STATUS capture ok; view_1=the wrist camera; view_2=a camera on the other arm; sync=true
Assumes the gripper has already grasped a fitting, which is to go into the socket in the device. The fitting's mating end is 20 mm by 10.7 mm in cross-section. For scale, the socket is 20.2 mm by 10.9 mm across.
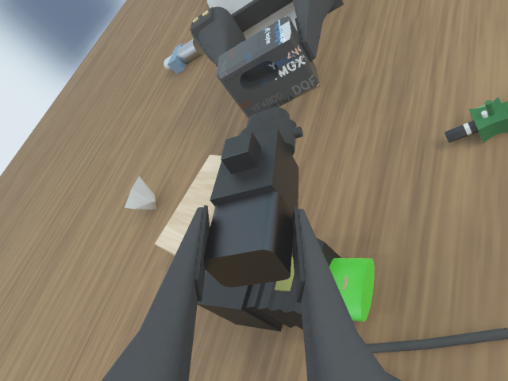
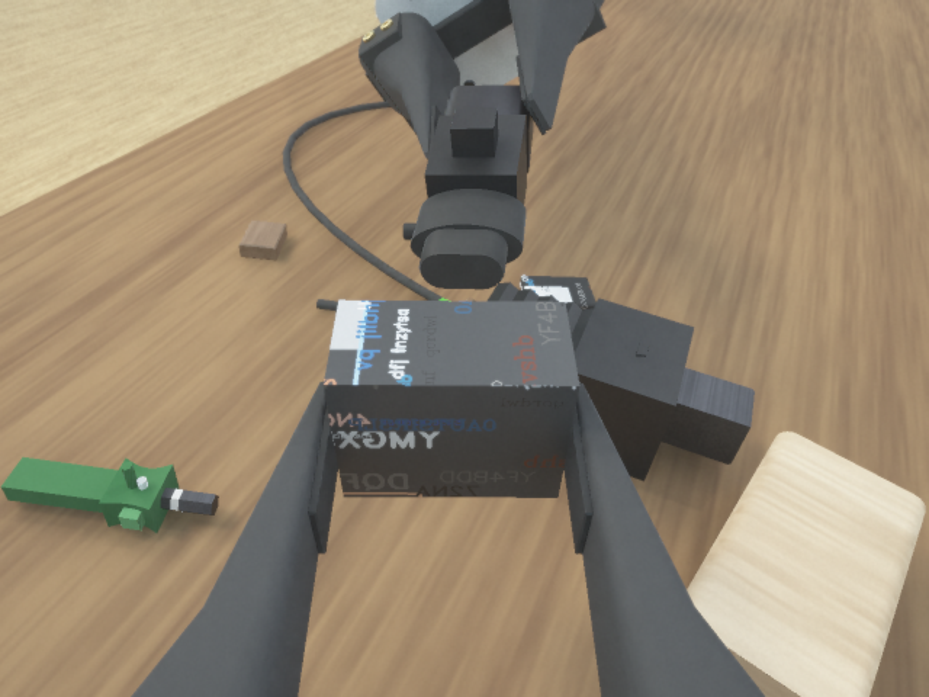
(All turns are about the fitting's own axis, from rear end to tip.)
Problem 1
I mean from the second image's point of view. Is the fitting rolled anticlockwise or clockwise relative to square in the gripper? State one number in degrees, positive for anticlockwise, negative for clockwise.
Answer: -27
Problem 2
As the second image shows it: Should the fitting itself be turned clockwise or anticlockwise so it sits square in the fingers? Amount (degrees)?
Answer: 27° anticlockwise
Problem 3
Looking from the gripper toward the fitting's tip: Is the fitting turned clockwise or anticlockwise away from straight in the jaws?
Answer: anticlockwise
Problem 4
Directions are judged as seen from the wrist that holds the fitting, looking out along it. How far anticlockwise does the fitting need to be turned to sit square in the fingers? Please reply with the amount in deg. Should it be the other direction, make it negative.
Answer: -27
